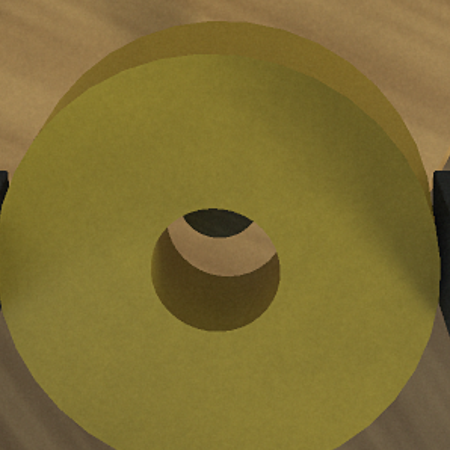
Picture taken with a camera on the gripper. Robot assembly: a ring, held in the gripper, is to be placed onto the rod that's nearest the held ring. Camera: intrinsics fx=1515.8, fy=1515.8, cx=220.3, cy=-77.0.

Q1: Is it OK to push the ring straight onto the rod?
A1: Not yet. Tilt the ring's tail end 5 degrees to the right, pivoting on its leading end. Then slide it straight on.

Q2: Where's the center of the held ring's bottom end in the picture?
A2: [226, 219]

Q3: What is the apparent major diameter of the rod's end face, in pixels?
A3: 82

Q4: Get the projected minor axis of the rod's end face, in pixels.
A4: 78

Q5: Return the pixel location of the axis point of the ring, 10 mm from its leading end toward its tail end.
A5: [218, 253]

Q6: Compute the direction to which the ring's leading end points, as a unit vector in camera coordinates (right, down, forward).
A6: [0.08, -0.17, 0.98]

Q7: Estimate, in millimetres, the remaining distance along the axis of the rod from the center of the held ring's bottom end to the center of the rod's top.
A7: 6 mm

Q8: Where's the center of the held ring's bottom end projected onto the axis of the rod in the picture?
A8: [219, 216]

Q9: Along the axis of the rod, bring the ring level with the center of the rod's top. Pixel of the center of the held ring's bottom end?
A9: [225, 201]
